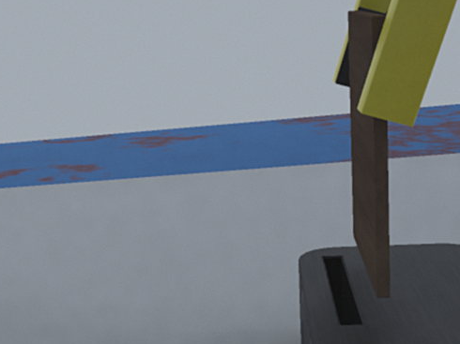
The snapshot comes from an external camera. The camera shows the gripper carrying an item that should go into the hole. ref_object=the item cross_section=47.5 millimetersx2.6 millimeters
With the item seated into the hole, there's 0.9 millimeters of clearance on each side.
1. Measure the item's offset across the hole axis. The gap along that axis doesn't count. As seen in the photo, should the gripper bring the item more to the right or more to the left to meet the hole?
It should bring it more to the left.
